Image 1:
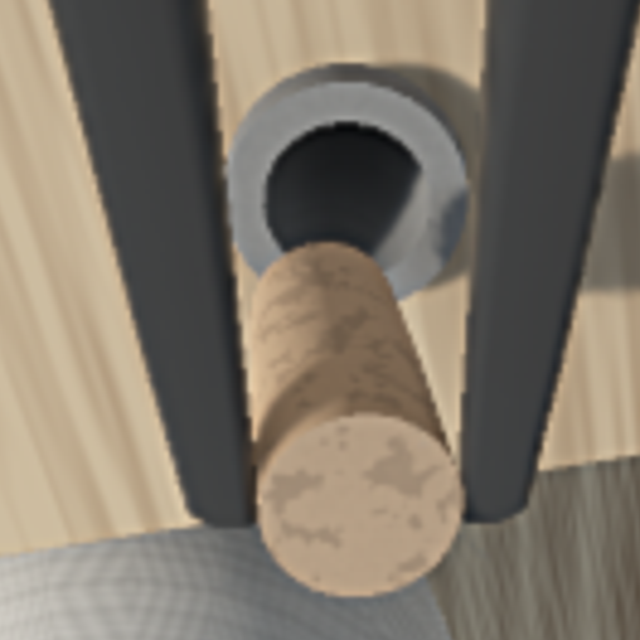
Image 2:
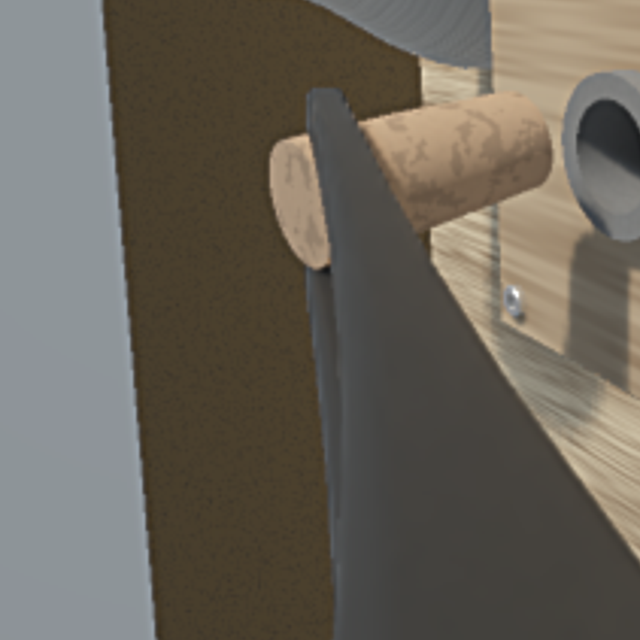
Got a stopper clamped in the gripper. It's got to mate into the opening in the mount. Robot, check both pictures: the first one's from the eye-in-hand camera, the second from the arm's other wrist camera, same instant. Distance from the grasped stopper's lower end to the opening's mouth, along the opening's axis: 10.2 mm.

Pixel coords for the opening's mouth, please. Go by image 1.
[346, 203]
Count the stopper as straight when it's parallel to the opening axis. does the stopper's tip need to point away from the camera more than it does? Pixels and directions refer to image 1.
no
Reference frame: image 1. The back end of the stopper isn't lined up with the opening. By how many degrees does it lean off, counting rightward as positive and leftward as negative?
+5.1°
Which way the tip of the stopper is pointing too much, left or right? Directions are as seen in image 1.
It points too much to the left.
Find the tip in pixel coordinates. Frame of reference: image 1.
[323, 315]
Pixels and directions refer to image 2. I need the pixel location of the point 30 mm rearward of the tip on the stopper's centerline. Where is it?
[303, 202]
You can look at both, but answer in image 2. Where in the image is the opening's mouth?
[610, 156]
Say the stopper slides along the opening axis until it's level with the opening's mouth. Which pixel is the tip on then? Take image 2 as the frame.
[591, 129]
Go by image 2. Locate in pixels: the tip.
[520, 139]
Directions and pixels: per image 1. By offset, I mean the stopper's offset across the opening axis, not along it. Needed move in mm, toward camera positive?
4.1 mm
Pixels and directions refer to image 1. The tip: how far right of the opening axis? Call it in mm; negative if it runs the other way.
-2.0
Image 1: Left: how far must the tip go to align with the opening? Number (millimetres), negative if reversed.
-2.0
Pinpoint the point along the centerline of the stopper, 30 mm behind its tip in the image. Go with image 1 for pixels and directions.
[360, 505]
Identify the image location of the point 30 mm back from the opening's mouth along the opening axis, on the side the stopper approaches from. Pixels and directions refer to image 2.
[387, 189]
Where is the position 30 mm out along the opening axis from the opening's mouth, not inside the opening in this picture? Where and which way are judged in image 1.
[350, 412]
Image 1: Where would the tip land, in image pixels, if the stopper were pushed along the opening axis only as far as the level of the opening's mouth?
[323, 249]
